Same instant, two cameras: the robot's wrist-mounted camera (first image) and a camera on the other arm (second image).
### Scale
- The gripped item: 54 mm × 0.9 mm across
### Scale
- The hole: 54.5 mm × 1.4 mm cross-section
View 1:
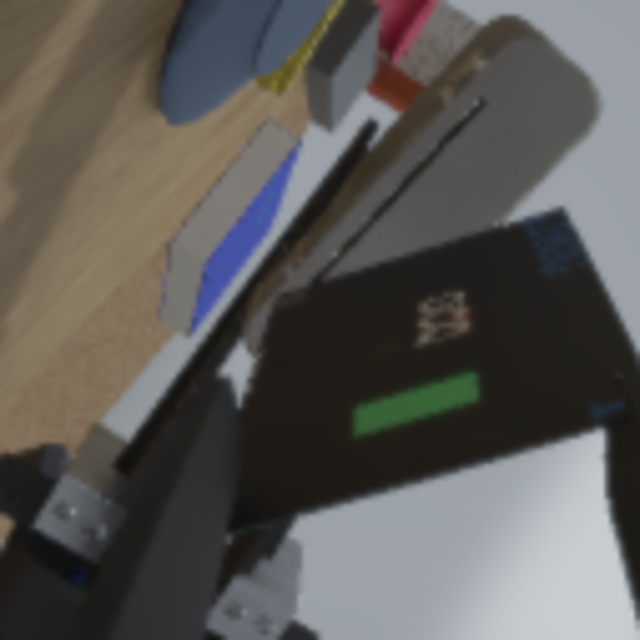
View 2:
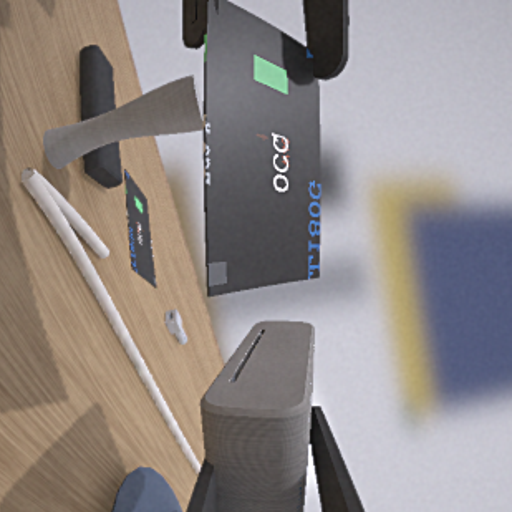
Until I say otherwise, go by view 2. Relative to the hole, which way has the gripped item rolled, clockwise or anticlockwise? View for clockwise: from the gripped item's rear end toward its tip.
Clockwise
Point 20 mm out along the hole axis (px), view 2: (249, 286)
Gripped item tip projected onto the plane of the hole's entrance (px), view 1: (418, 222)
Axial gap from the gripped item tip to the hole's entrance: 20 mm
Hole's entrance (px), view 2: (250, 350)
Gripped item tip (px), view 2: (273, 285)
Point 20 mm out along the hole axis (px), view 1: (385, 230)
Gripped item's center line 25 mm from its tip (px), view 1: (420, 298)
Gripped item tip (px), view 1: (419, 252)
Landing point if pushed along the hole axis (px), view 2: (273, 349)
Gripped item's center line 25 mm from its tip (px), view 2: (272, 202)
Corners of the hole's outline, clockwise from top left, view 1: (478, 101), (483, 106), (302, 300), (297, 296)
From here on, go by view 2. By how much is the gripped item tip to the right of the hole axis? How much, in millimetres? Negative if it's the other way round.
+7
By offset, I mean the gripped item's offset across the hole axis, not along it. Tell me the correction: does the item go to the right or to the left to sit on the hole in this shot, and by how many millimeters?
To the left, 7 millimeters
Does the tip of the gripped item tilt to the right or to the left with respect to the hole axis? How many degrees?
0 deg
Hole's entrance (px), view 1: (387, 203)
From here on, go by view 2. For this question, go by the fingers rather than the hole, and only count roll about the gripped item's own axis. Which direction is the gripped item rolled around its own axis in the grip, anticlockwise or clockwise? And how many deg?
18 deg anticlockwise
